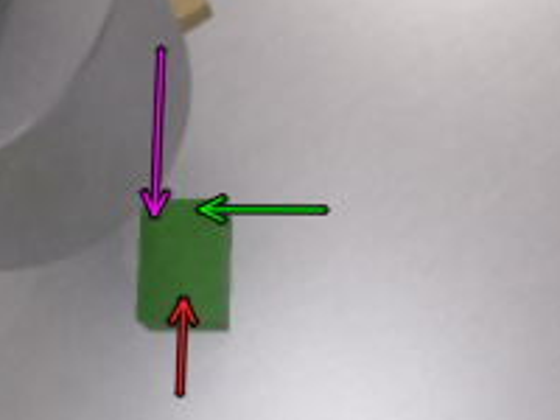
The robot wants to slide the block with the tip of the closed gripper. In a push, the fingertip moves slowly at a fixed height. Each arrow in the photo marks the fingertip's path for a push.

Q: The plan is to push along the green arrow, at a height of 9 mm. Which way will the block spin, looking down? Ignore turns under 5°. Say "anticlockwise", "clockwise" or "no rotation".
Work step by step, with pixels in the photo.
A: The push goes from [324, 209] to [201, 209].
In the photo, it goes mostly left.
The center of mass is at [186, 266].
The push's line passes above the center of mass.
Pushing left, above the center of mass, turns it counterclockwise.
Answer: anticlockwise
